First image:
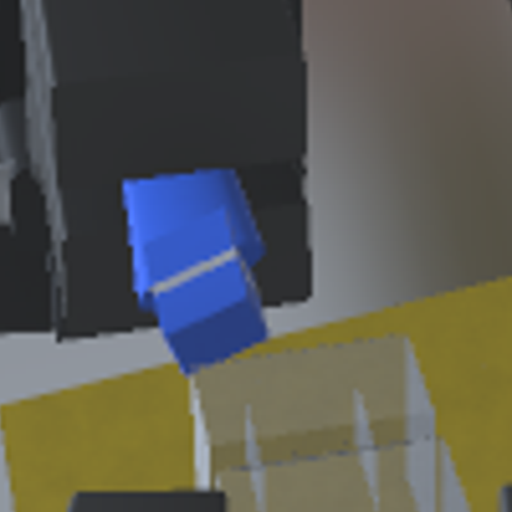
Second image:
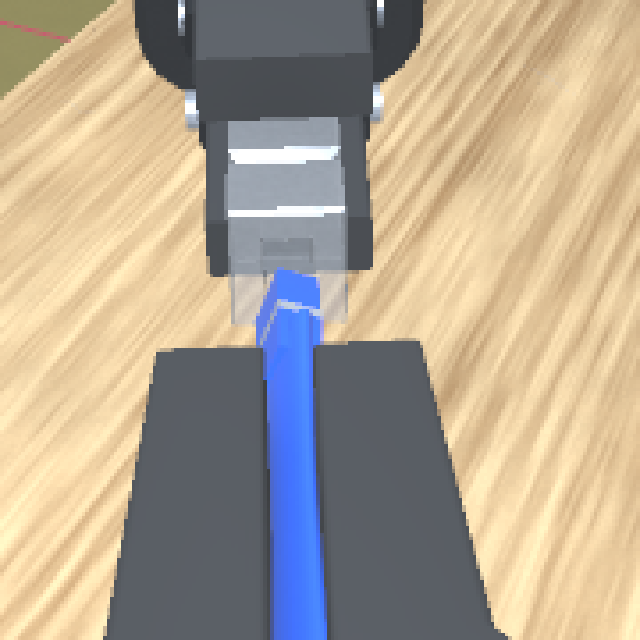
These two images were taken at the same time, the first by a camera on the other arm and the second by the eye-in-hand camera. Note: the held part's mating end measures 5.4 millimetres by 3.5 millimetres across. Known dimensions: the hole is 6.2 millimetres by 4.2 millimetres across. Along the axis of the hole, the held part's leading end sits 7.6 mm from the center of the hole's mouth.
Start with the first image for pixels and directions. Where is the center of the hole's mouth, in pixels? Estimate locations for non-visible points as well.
[300, 418]
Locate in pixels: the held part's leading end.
[216, 338]
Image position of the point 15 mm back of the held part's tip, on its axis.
[180, 188]
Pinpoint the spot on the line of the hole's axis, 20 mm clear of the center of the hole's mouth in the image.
[241, 208]
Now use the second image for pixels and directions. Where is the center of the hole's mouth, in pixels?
[288, 270]
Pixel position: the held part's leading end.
[286, 297]
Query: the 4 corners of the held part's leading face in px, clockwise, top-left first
[277, 265], [318, 277], [295, 329], [255, 318]
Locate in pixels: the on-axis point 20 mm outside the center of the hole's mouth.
[295, 450]
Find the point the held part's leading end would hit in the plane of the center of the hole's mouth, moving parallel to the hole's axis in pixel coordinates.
[284, 236]
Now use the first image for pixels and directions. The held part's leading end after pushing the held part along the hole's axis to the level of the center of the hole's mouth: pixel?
[237, 425]
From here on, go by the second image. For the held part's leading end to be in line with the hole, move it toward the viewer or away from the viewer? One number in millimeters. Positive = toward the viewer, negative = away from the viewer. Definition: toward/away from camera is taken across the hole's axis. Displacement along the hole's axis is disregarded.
-4
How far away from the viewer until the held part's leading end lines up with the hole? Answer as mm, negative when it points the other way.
4
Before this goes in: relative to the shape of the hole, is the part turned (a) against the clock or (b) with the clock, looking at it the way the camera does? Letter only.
b
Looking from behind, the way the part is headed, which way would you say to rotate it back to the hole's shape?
Counterclockwise.
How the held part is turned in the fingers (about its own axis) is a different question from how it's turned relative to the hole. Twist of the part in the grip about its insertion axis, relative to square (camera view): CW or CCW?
CW
